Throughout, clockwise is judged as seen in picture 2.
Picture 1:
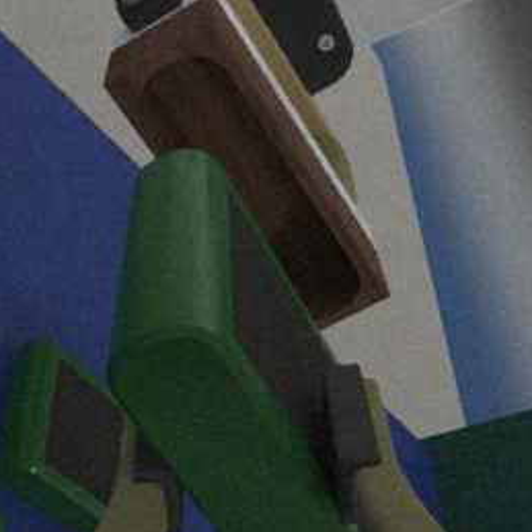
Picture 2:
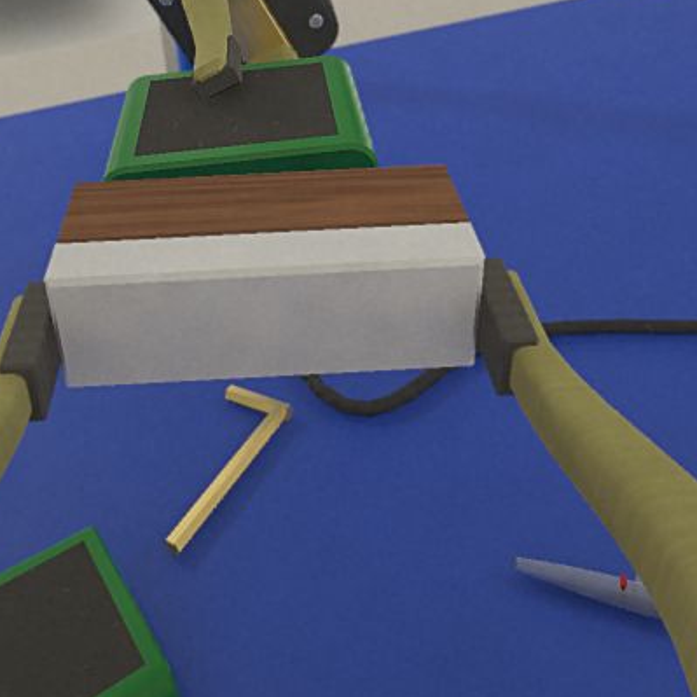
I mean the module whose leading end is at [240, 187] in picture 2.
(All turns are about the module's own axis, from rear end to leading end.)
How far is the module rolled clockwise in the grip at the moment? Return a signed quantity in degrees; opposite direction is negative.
24

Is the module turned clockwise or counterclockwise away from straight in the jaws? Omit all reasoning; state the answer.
Clockwise
